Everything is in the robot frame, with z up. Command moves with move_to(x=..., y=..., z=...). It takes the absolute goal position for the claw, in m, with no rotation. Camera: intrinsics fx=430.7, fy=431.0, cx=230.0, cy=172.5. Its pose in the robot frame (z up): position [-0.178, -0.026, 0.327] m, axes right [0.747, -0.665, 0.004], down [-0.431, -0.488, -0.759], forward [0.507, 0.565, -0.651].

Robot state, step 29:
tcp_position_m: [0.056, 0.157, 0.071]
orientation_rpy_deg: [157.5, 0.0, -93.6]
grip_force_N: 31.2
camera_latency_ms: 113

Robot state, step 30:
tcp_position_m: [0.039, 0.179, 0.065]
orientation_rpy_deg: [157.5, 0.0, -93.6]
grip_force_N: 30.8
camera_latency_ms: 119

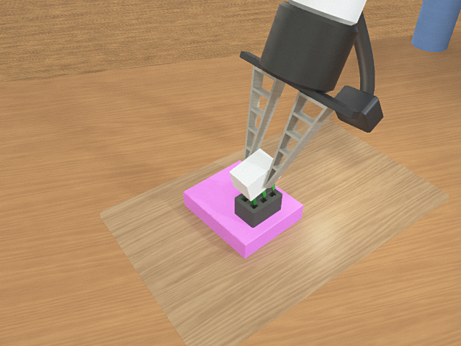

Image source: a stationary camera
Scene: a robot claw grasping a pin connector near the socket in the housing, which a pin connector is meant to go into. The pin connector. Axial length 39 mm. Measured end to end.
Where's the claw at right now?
[0.039, 0.179, 0.065]
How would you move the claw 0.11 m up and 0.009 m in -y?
move_to(x=0.039, y=0.170, z=0.175)
